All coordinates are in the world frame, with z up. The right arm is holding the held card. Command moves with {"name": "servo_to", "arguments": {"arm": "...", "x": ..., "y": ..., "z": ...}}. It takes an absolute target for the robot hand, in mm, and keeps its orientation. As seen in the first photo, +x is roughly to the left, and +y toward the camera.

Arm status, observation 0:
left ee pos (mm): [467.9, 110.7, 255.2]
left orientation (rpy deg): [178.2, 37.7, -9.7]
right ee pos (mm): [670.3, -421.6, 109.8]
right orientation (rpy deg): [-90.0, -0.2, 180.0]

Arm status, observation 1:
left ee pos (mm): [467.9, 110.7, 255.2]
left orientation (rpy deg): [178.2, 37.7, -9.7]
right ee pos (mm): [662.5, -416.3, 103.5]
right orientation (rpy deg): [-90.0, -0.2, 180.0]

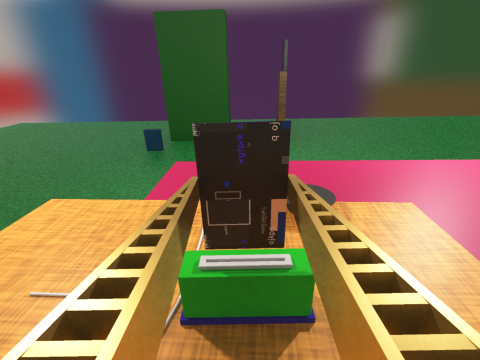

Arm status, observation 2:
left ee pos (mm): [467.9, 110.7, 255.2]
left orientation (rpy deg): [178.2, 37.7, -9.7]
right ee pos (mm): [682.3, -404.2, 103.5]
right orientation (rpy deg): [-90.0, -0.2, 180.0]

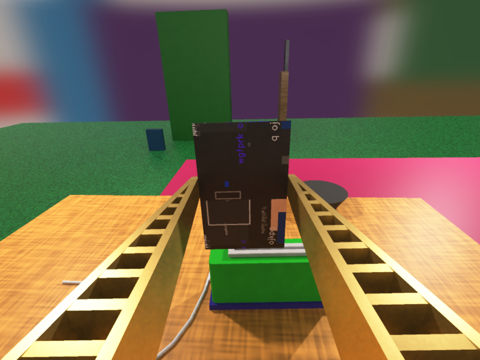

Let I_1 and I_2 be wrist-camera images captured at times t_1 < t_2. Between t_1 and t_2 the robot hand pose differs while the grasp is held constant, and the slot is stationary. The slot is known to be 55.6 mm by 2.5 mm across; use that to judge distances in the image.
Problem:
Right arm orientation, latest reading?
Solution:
[-90.0, -0.2, 180.0]

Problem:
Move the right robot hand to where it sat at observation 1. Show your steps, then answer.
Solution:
Now at [682.3, -404.2, 103.5]
Move by [-19.8, -12.1, 0.0]
x: 682.3 - 19.8 = 662.5
y: -404.2 - 12.1 = -416.3
z: 103.5 + 0.0 = 103.5
=> {"name": "servo_to", "arguments": {"arm": "right", "x": 662.5, "y": -416.3, "z": 103.5}}

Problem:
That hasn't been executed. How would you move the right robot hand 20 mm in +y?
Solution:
{"name": "servo_to", "arguments": {"arm": "right", "x": 682.3, "y": -384.2, "z": 103.5}}
